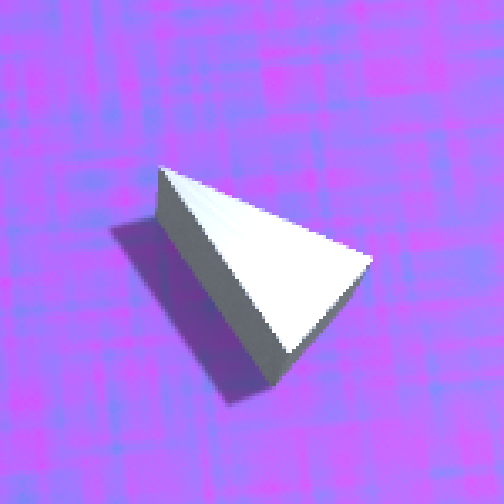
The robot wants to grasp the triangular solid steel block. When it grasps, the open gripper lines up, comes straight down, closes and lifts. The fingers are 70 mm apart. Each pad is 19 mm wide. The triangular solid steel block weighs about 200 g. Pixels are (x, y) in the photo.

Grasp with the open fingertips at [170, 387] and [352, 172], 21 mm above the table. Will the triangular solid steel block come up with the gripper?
Yes.
